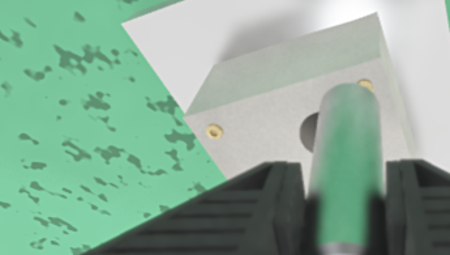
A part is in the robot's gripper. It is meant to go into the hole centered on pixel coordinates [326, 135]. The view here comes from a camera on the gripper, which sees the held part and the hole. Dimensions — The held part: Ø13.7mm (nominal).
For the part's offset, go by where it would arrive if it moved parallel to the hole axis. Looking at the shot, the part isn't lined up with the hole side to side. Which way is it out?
Right

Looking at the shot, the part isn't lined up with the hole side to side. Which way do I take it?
Left

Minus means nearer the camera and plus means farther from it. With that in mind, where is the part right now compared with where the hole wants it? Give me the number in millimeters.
-10.7 mm
